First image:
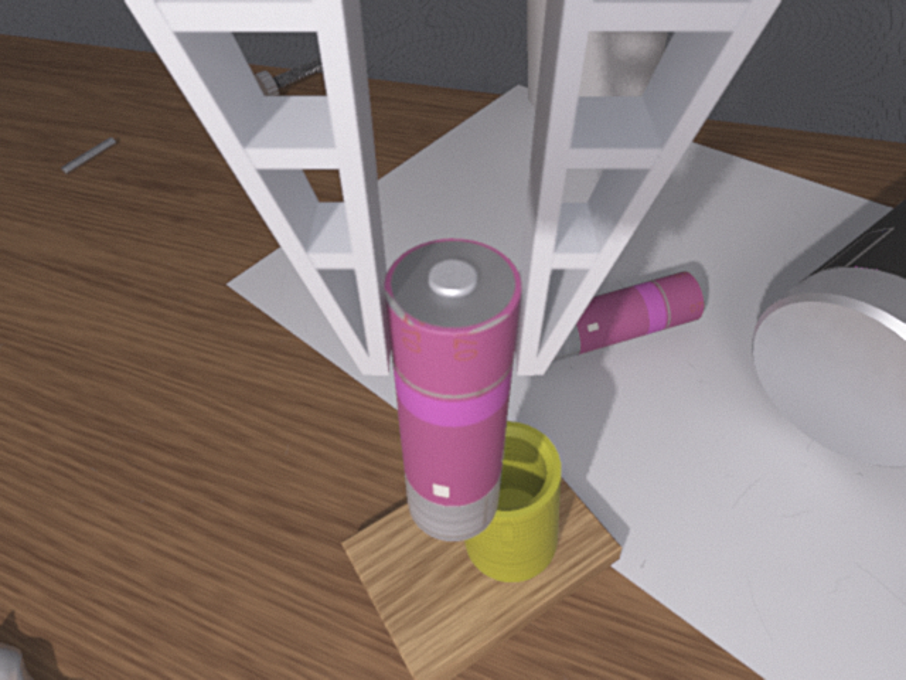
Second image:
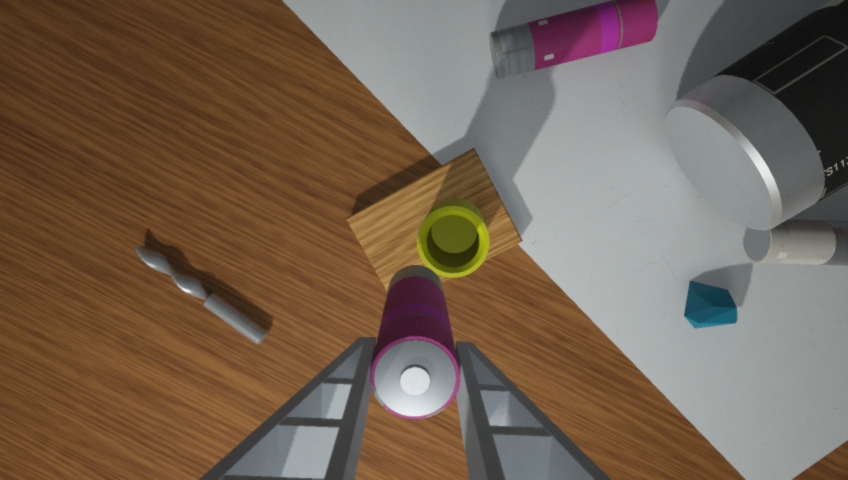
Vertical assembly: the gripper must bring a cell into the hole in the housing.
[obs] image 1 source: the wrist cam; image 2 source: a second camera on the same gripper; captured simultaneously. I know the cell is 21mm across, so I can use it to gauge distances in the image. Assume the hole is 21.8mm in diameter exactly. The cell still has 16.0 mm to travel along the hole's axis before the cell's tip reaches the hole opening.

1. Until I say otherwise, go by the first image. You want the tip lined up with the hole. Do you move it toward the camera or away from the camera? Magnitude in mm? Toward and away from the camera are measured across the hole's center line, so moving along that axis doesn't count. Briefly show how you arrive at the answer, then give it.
Tip at (453, 499), hole at (505, 466)
Gap along the axis ≈ 16.0 mm
Pushed straight in, it lands at (459, 529)
Its miss has a component of 56.0 px toward the camera
Scale that way ≈ 3.51 px/mm
Offset = 56.0 / 3.51 = 16.0 mm
So: away, 16.0 mm

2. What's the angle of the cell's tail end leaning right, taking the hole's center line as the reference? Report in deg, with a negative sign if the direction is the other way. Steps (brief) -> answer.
Tip at (453, 499)
50 mm back along its center line: (453, 364)
If it were straight, that would be at (425, 363)
The difference has a component of 27.4 px right
At about 5.69 px/mm, that's 27.4 / 5.69 = 4.8 mm
Its tail end leans asin(4.8 / 50) = 6° that way, so its tip points left
So: 6

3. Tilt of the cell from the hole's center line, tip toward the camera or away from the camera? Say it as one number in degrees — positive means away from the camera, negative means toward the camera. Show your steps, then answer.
Tip at (453, 499)
50 mm back along its center line: (453, 364)
If it were straight, that would be at (425, 363)
The difference has a component of 3.1 px toward the camera
At about 4.39 px/mm, that's 3.1 / 4.39 = 0.7 mm
Its tail end leans asin(0.7 / 50) = 1° that way, so its tip points away from the camera
So: 1

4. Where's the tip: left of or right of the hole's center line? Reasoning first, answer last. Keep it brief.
Tip at (453, 499), hole at (505, 466)
Gap along the axis ≈ 16.0 mm
Pushed straight in, it lands at (459, 529)
Its miss has a component of 54.3 px left
Scale that way ≈ 3.85 px/mm
Offset = 54.3 / 3.85 = 14.1 mm
So: left
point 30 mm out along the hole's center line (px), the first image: (501, 400)
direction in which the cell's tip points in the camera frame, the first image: [0.00, 0.66, 0.75]
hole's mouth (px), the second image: (452, 242)
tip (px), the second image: (415, 291)
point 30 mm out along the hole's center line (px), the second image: (451, 257)
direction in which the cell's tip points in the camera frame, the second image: [-0.02, -0.18, 0.98]
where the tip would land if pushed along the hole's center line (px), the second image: (419, 280)
